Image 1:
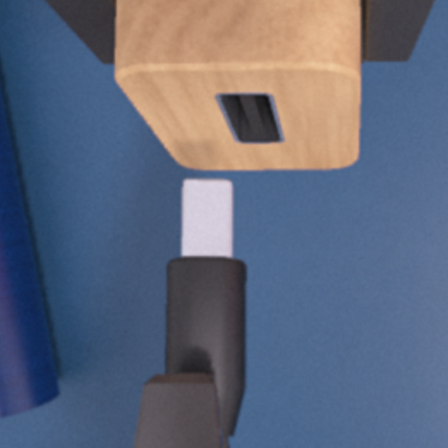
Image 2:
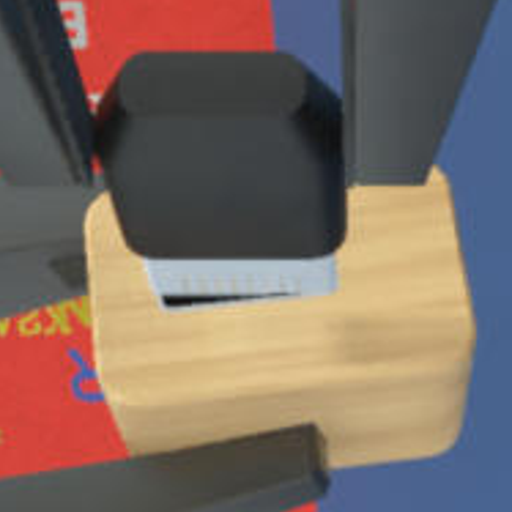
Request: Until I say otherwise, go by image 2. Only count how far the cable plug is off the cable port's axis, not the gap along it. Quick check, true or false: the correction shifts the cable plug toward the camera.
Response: False
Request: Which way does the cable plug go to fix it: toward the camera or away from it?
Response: Away from the camera, 6 mm.
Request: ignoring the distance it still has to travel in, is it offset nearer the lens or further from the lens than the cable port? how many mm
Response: nearer the lens, 6 mm
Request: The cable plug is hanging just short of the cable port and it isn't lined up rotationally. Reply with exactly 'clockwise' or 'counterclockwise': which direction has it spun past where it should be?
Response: clockwise
